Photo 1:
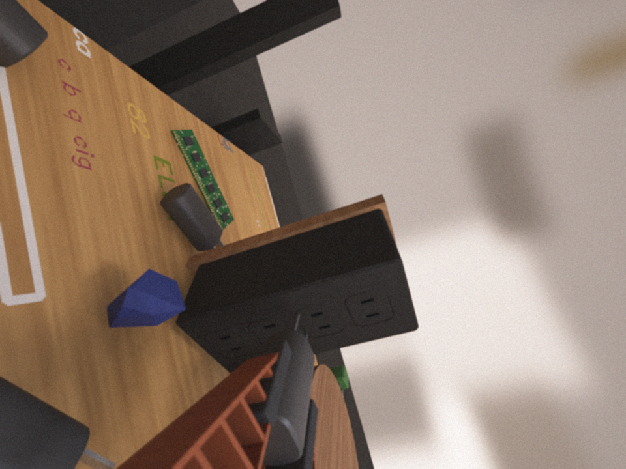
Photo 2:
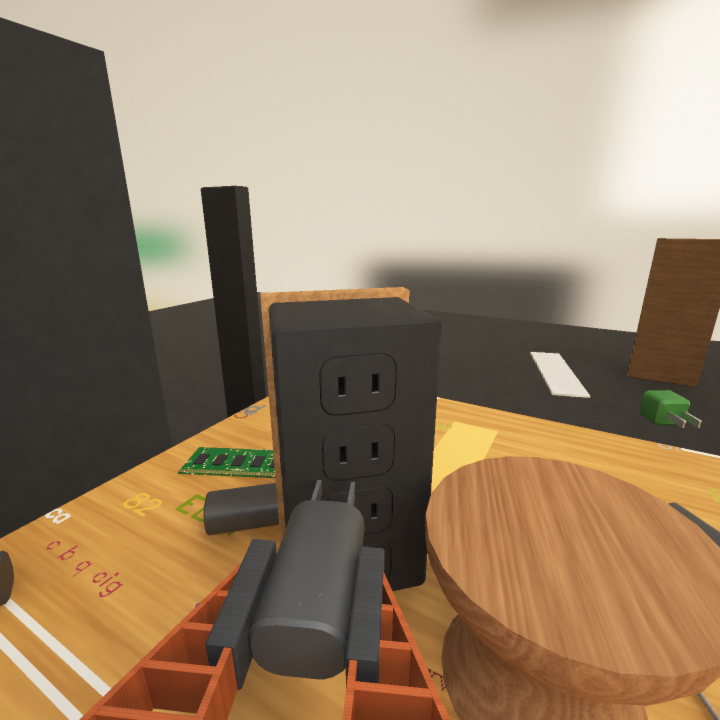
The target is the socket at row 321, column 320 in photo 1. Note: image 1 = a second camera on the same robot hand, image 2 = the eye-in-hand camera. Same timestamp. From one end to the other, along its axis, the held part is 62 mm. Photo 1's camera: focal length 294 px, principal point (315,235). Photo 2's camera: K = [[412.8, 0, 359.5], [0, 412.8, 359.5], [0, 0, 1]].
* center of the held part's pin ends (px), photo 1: (298,325)
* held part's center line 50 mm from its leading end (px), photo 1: (277,410)
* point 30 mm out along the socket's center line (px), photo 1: (323,373)
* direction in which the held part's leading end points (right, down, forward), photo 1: [0.10, -0.34, 0.93]
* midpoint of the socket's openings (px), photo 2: (359,452)
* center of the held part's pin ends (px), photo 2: (336,487)
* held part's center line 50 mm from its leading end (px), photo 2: (308,607)
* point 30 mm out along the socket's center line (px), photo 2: (380,501)
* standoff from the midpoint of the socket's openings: 7.0 mm
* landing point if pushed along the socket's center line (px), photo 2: (333,476)
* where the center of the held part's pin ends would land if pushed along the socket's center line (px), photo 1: (298,314)
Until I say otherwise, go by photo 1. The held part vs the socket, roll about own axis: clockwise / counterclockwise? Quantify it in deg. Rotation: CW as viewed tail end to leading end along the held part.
0°
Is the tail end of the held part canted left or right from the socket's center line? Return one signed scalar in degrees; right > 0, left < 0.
-7
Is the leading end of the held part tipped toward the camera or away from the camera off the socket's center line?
away
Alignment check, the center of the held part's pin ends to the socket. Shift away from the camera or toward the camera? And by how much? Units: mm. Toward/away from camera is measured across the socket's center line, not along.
away, 6.6 mm
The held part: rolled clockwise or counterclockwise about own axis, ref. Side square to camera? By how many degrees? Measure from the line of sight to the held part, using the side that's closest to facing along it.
counterclockwise, 32°
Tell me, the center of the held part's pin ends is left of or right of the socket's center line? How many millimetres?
left, 12.2 mm
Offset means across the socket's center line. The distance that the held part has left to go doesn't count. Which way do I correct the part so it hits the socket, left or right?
right
